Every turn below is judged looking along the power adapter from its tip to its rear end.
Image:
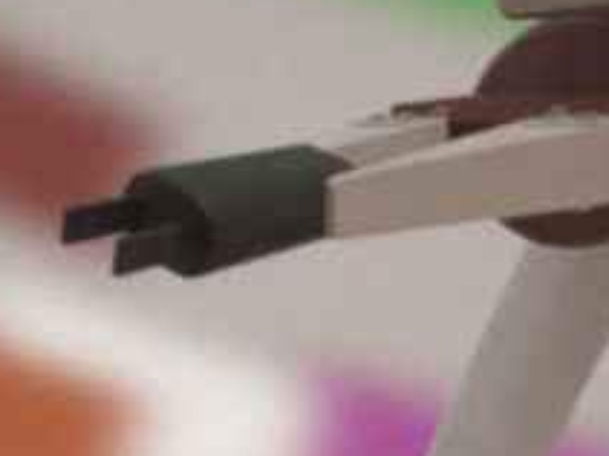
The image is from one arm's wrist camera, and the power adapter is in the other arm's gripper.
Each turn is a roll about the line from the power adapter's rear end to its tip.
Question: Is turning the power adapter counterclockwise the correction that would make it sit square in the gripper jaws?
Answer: yes
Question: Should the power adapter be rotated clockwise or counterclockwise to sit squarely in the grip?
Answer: counterclockwise
